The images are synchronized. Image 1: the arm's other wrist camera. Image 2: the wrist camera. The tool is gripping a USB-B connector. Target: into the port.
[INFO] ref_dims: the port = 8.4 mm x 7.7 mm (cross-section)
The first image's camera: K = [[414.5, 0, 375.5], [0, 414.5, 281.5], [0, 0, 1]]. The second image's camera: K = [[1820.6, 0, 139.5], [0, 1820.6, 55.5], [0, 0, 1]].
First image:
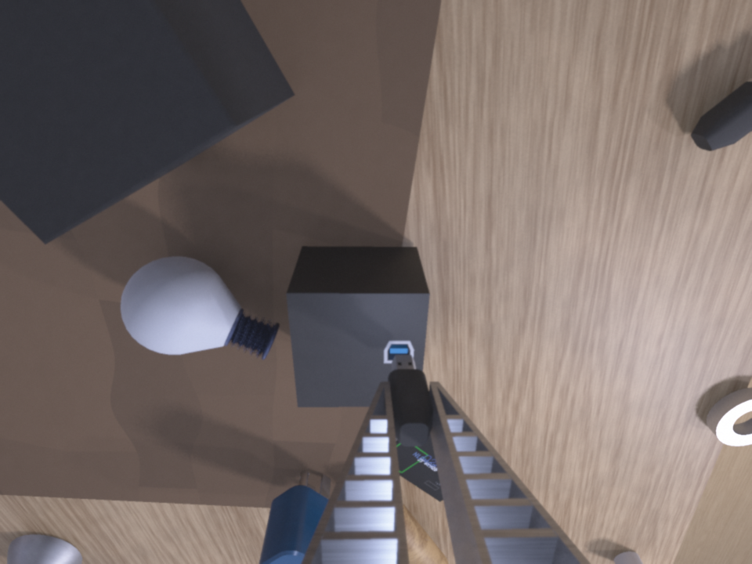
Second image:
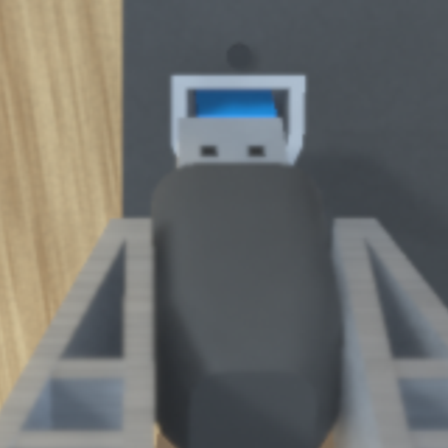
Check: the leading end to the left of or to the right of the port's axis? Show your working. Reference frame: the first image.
Leading end at (403, 363), port at (399, 352)
Gap along the axis ≈ 5.9 mm
Pushed straight in, it lands at (401, 352)
Its miss has a component of 2.6 px to the right
Scale that way ≈ 2.76 px/mm
Offset = 2.6 / 2.76 = 0.9 mm
So: right
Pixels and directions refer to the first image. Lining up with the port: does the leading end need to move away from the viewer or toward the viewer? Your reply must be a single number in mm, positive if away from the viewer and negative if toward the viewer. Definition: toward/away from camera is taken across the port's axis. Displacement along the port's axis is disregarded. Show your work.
The first image: leading end at (403, 363), port at (399, 352)
The second image: leading end at (228, 157), port at (237, 132)
Let g be the gap along the axis, d the offset away from the first image's camera, and s the offset to the right in the first image
s ≈ 0.9 mm
In the first image it looks 4.0 mm out along the axis: 0.62 g + 0.78 d = 4.0
In the second image it looks 1.8 mm out along the axis: 0.38 g - 0.92 d = 1.8
Solving: g = 5.9 mm, d = 0.5 mm
So: -0.5
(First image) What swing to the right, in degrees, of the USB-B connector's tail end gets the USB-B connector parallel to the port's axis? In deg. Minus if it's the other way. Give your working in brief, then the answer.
Leading end at (403, 363)
30 mm back along its center line: (412, 423)
If it were straight, that would be at (411, 431)
The difference has a component of 1.6 px to the right
At about 3.51 px/mm, that's 1.6 / 3.51 = 0.5 mm
Its tail end leans asin(0.5 / 30) = 1° that way, so its leading end points to the left
So: -1
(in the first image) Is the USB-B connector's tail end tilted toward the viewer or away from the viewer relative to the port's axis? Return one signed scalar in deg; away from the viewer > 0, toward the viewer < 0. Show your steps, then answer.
If it were straight, the USB-B connector would be seen about 40° from end-on
It's seen about 35° from end-on
Its tail end leans 40 - 35 = 5° toward the viewer, so its leading end points away from the viewer
So: -5
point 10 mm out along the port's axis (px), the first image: (401, 370)
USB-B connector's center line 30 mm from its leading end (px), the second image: (248, 384)
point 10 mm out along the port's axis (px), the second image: (243, 182)
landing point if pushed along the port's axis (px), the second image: (225, 129)
